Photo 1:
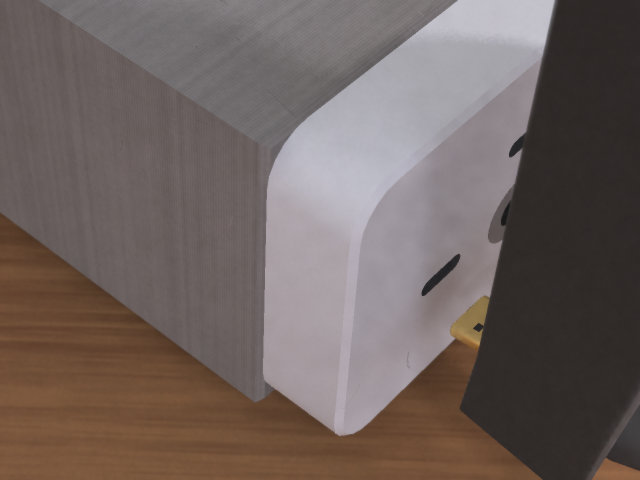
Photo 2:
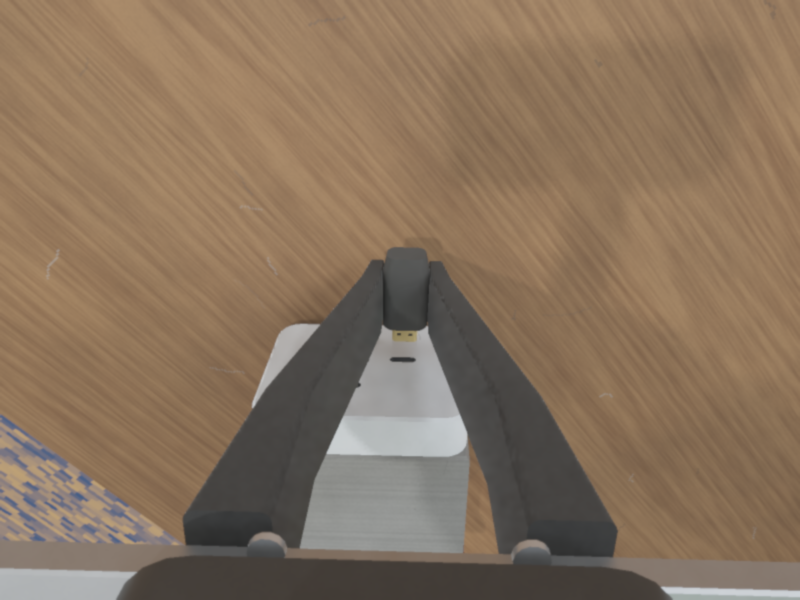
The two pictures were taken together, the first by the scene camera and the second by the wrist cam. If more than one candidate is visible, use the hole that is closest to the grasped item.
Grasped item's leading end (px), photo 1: (467, 314)
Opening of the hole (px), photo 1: (441, 274)
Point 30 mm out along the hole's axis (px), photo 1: (625, 395)
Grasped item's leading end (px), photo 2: (404, 339)
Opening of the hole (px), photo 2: (402, 359)
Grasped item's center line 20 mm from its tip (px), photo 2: (405, 291)
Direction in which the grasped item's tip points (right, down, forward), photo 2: [-0.02, 0.81, 0.59]
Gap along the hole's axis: 5.4 mm
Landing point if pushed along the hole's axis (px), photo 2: (404, 353)
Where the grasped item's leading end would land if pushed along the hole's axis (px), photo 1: (436, 294)

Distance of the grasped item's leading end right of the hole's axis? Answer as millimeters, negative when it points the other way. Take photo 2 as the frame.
0.5

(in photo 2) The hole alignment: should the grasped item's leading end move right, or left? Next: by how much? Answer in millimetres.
0.5 mm left

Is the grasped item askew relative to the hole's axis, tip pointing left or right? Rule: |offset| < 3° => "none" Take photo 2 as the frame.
none

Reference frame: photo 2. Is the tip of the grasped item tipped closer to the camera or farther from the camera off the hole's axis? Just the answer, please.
Farther

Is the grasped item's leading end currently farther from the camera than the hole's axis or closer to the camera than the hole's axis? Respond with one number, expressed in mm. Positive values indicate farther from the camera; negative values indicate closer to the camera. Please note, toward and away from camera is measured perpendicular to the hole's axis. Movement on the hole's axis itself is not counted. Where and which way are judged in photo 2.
3.8

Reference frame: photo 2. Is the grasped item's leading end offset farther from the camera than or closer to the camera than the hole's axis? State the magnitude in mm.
3.8 mm farther

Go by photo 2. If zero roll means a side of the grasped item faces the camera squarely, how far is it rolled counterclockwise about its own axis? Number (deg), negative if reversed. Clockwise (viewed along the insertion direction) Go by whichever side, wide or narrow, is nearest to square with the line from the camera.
0.0
